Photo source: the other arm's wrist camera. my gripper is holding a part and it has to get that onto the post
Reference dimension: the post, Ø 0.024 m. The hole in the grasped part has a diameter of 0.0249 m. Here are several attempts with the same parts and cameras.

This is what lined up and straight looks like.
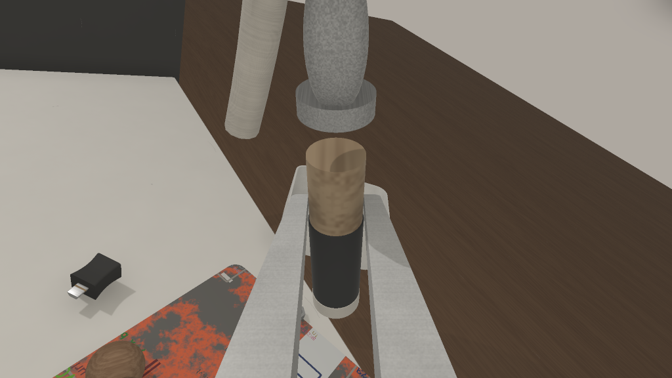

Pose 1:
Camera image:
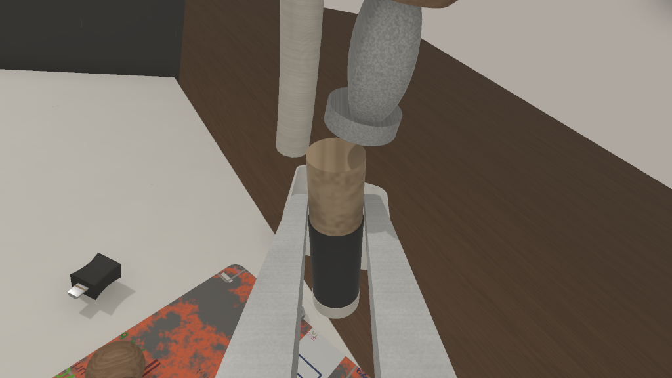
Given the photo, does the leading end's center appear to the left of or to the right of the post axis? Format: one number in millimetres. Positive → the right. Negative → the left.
+9.1
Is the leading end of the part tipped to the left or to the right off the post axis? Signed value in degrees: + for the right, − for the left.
-11.6
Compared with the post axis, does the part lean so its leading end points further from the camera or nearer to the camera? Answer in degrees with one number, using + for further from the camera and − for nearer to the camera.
+0.5
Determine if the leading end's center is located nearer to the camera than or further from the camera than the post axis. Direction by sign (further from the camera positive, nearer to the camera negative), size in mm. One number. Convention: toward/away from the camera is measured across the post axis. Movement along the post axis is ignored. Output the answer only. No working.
+4.3
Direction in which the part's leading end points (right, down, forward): [-0.20, 0.74, 0.64]

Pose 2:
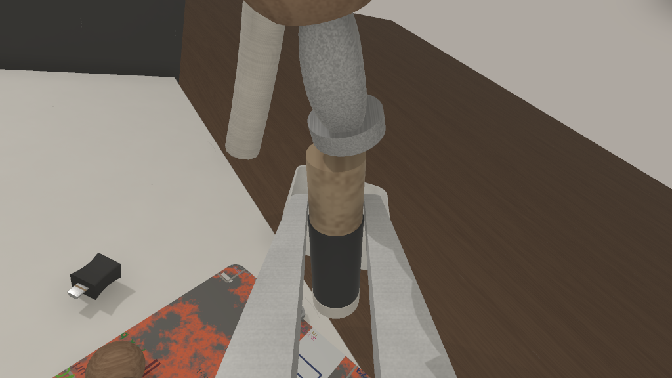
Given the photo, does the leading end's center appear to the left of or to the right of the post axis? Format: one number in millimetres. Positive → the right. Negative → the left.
+4.9
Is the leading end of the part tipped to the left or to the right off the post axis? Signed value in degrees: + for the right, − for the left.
+10.9
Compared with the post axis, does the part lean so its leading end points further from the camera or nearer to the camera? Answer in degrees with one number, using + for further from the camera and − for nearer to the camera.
+5.5
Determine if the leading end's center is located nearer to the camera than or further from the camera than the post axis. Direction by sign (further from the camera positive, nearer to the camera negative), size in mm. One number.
+1.9
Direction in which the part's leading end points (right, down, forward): [0.19, 0.69, 0.69]

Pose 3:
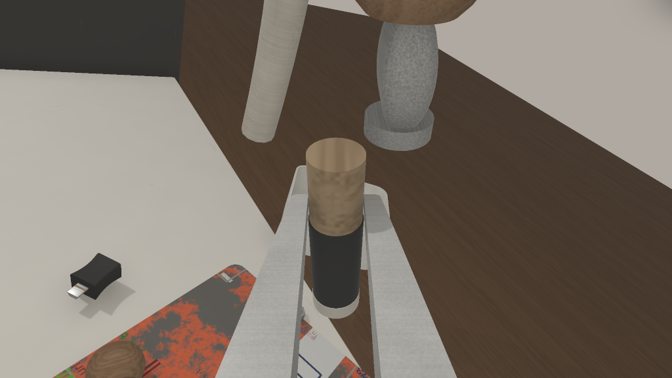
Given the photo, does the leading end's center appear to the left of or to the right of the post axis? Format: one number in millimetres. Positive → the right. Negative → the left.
+24.4
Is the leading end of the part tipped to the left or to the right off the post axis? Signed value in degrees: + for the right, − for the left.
0.0
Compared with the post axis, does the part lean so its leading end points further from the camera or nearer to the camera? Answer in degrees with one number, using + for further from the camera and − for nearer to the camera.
0.0
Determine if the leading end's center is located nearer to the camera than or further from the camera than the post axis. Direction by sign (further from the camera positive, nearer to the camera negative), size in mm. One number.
+18.1
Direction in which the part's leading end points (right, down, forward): [0.00, 0.77, 0.64]

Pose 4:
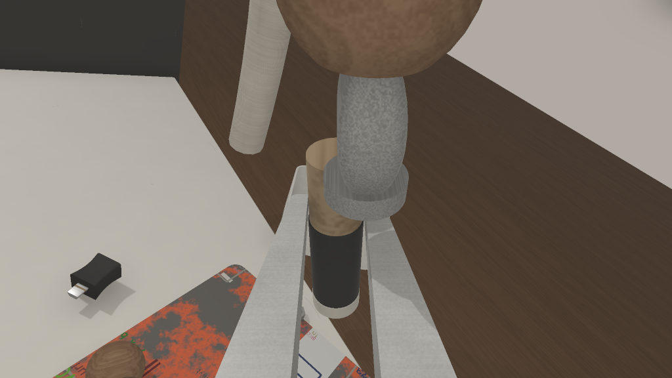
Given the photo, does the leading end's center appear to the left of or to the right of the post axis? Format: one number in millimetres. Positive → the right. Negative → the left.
+11.0
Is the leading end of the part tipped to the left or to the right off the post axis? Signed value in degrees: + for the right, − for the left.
0.0
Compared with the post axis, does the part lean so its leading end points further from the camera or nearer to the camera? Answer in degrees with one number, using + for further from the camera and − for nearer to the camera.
0.0
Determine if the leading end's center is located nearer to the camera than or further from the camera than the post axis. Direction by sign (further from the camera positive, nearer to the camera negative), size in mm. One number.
-23.6
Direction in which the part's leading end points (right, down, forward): [0.00, 0.77, 0.64]

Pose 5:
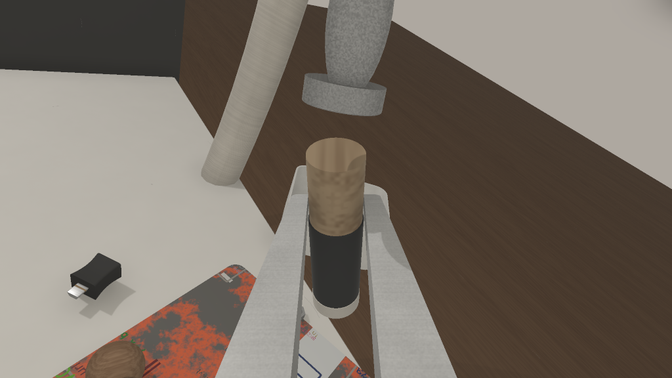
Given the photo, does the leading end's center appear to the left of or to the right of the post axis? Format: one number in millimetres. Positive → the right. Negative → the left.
+2.1
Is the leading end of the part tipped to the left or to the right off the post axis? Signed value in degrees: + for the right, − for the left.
-9.2
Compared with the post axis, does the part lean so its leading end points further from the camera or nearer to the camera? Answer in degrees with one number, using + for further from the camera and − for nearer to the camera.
-17.6
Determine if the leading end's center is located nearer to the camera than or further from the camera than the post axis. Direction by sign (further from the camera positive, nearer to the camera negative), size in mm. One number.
-2.8
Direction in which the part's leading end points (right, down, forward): [-0.16, 0.91, 0.37]
